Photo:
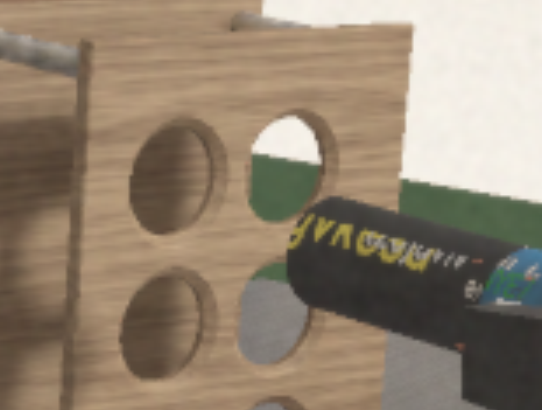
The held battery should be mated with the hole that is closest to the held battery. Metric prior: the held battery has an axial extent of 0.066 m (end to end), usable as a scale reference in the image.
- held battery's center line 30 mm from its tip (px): (458, 290)
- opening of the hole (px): (178, 183)
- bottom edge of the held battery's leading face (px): (311, 306)
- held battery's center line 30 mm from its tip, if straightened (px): (458, 290)
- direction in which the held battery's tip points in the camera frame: [-0.61, -0.27, 0.75]
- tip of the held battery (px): (326, 252)
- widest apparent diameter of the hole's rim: 112 px
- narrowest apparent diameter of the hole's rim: 83 px
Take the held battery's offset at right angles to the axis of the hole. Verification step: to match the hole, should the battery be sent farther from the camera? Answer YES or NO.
YES
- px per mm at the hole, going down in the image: 5.9
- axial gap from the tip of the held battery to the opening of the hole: 43 mm
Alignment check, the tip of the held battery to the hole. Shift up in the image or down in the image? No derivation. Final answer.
up
